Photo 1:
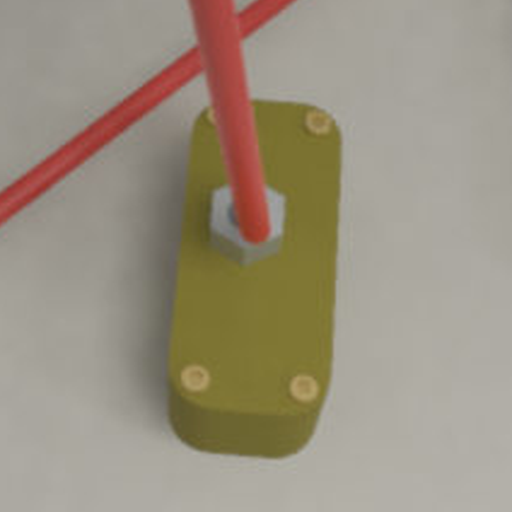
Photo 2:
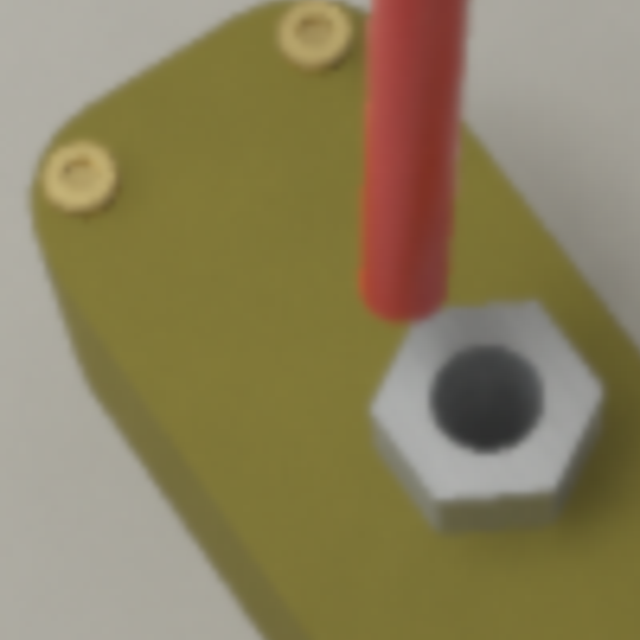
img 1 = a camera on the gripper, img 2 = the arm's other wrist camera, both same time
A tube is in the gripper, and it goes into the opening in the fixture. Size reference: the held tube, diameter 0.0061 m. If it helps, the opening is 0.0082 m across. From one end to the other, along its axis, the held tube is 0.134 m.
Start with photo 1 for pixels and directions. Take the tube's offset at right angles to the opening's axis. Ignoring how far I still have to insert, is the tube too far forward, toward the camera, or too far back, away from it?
It's too far forward.

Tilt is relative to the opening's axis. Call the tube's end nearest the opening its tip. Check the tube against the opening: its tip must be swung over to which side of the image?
Left

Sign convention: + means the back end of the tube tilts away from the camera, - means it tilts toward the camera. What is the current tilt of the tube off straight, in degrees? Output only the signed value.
-6

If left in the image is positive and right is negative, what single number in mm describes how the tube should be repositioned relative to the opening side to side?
+1.9 mm

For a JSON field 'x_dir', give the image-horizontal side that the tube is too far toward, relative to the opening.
right
